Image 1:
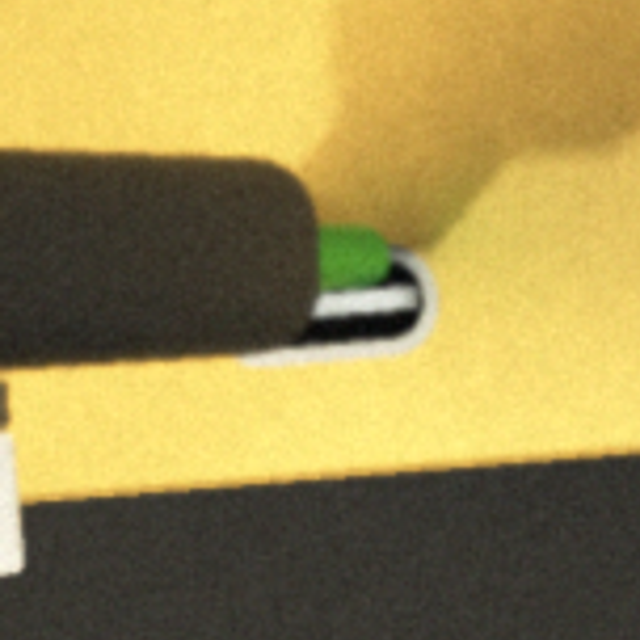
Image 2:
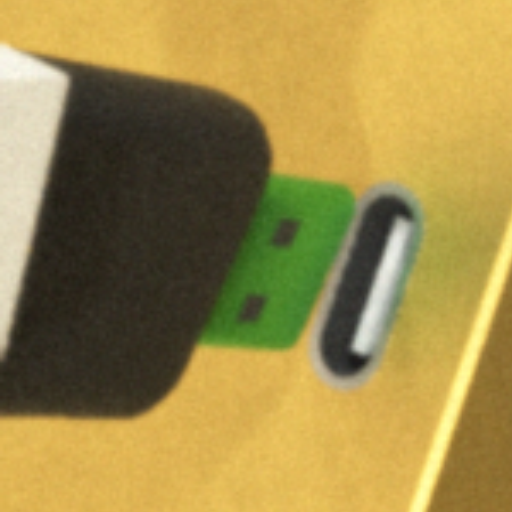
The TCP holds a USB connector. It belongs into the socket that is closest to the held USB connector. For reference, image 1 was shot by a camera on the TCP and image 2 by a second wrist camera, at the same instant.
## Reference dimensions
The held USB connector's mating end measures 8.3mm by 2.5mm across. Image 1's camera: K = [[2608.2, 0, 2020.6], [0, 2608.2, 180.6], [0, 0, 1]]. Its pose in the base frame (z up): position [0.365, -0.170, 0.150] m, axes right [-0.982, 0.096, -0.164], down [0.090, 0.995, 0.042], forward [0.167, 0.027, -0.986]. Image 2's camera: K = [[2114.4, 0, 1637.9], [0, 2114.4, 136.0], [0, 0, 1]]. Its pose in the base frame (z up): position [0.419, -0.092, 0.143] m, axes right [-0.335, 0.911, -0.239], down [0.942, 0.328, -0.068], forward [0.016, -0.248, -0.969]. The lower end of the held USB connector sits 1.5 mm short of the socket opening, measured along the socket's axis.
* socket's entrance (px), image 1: (323, 305)
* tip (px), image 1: (292, 261)
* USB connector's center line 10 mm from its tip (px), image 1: (71, 264)
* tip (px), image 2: (313, 267)
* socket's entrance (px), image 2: (367, 285)
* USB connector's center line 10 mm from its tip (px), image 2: (108, 245)
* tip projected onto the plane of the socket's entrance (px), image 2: (339, 267)
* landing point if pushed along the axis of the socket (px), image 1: (323, 258)

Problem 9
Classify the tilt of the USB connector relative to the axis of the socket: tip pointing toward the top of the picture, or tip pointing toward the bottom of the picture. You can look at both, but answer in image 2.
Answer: down

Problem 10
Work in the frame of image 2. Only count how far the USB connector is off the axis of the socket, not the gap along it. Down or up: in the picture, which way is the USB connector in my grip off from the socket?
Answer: up

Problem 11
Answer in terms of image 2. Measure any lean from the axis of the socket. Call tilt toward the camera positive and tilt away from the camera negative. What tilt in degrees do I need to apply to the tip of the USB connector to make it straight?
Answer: -2°

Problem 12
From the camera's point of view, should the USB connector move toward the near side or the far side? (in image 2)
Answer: Toward the near side.

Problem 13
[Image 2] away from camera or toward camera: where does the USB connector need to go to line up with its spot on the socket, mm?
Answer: toward camera, 1.6 mm
